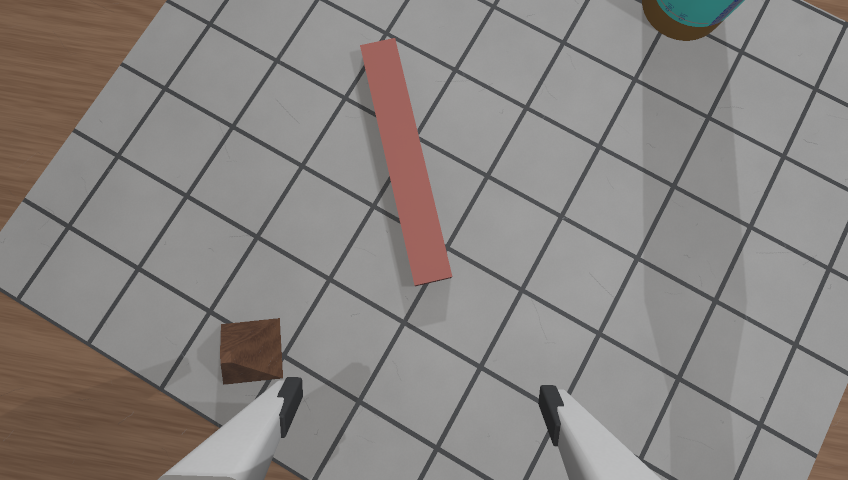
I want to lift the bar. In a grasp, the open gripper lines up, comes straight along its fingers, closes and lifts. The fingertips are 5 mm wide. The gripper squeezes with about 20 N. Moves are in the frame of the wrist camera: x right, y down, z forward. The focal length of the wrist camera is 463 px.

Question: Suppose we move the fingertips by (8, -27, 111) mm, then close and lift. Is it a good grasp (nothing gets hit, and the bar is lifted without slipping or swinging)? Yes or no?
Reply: No
